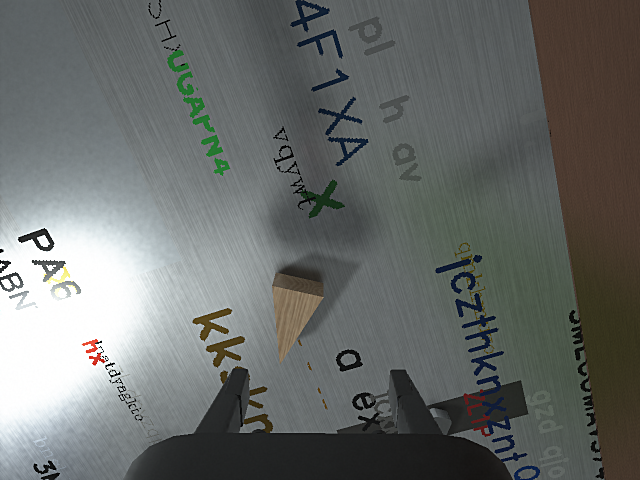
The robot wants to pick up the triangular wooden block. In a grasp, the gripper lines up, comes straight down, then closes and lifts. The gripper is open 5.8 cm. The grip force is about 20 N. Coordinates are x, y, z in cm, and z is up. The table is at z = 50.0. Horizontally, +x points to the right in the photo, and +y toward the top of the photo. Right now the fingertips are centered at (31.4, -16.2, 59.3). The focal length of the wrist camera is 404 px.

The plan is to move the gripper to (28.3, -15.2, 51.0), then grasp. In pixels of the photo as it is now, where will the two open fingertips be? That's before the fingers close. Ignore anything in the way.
(220, 282) and (316, 282)

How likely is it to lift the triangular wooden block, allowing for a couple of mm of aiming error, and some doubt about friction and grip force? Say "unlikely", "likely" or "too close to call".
unlikely

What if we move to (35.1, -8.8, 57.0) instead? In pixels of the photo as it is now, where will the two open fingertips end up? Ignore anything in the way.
(337, 198) and (477, 198)

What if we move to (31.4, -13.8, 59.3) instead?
(246, 333) and (392, 334)

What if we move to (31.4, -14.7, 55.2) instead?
(261, 307) and (377, 307)

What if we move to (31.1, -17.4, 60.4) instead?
(239, 428) and (385, 429)

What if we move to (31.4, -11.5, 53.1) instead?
(264, 232) and (374, 233)

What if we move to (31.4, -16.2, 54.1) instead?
(265, 320) and (373, 321)
